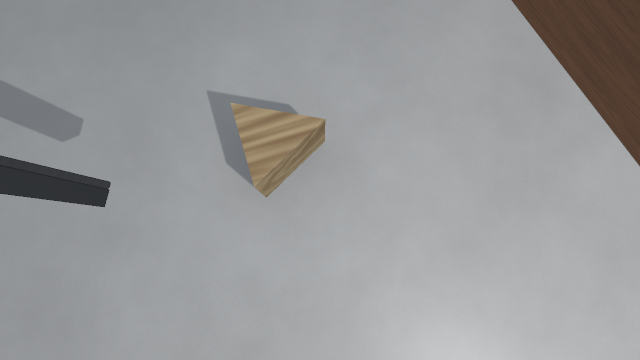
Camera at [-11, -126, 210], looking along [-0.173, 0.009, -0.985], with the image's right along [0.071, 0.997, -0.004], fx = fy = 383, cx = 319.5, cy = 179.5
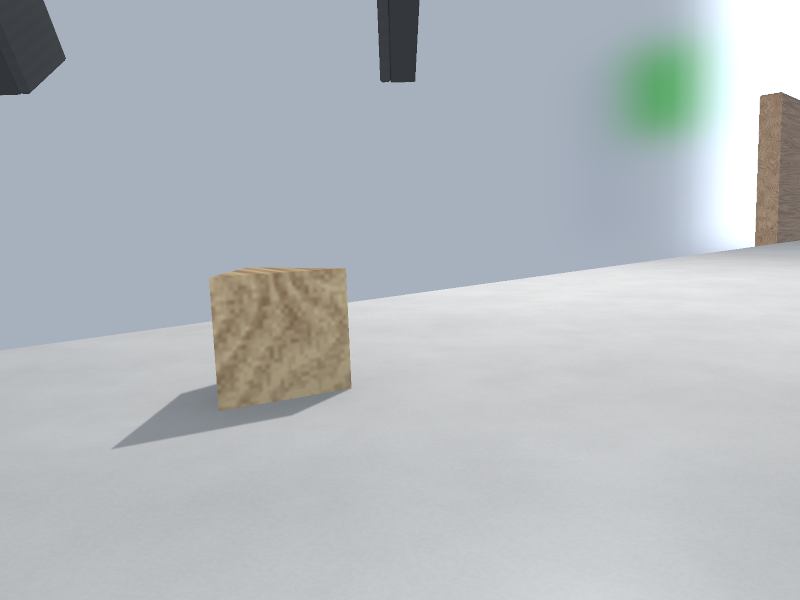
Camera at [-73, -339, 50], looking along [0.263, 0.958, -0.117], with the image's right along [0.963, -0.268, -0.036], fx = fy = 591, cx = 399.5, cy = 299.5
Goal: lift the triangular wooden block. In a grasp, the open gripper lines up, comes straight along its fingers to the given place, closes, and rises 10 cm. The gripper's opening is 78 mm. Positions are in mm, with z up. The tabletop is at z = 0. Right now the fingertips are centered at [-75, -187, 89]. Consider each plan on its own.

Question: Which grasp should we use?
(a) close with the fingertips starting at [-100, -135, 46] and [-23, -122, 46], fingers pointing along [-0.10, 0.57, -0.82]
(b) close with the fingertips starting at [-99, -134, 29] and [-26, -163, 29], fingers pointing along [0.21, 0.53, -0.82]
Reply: (b)

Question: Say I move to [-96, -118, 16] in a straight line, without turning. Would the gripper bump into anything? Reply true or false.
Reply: true

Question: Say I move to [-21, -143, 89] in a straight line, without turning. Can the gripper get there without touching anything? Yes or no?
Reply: Yes

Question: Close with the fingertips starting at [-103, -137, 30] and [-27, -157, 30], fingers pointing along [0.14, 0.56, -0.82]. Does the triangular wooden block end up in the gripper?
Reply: Yes

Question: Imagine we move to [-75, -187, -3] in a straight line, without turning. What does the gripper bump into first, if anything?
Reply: The table

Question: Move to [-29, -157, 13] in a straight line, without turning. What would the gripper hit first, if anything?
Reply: The triangular wooden block
